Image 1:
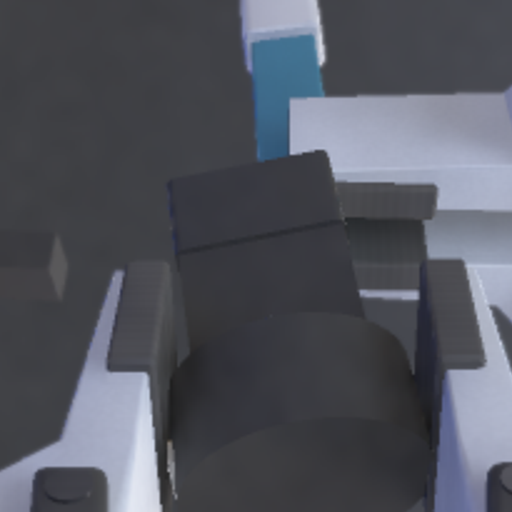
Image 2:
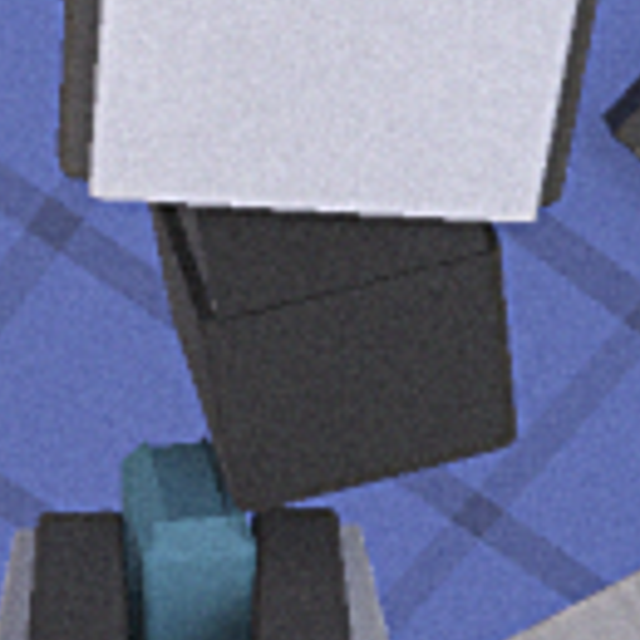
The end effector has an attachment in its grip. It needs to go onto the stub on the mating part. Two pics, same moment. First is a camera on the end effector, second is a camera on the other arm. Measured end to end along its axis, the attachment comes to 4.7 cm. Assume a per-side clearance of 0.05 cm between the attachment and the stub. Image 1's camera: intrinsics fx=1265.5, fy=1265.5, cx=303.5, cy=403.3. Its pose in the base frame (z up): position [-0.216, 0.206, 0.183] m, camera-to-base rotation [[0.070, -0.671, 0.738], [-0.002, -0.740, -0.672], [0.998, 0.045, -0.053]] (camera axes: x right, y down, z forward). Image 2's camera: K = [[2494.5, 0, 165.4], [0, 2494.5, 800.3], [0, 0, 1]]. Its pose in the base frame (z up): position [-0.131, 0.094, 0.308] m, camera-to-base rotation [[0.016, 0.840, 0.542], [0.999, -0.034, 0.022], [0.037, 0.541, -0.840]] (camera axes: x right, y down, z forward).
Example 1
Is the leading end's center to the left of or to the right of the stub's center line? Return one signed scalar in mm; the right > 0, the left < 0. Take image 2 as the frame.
+9.1
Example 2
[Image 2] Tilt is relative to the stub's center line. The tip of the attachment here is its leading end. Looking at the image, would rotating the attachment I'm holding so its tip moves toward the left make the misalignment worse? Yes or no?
No
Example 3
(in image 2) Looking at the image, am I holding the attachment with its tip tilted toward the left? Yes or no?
No
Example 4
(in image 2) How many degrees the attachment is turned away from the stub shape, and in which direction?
2° counterclockwise
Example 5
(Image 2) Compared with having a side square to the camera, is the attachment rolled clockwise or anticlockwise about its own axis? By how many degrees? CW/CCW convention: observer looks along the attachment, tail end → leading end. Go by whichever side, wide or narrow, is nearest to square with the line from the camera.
anticlockwise, 8°
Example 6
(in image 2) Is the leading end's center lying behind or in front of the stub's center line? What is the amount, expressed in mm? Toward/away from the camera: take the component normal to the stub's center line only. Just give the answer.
behind, 7.8 mm
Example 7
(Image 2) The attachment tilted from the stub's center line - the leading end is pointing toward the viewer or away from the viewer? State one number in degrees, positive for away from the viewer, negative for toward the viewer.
+6
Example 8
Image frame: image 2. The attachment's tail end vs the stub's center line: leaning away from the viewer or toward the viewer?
toward
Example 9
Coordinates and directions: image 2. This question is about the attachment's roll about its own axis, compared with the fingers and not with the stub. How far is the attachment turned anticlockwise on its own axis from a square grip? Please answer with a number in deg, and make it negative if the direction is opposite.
+7
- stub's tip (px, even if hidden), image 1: (305,253)
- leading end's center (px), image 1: (255,209)
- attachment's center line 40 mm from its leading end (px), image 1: (298,440)
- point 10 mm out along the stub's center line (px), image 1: (310,296)
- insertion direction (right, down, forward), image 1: [-0.06, -0.67, 0.74]
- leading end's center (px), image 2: (337,377)
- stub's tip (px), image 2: (185,480)
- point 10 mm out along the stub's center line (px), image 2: (184,332)
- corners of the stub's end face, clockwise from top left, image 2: (134,440), (212,433), (239,522), (157,529)
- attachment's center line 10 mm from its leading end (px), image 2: (316,239)
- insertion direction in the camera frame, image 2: [0.01, 0.76, 0.65]
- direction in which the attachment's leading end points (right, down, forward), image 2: [0.17, 0.69, 0.71]
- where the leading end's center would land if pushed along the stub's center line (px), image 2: (336,413)
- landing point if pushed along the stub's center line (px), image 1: (254,199)
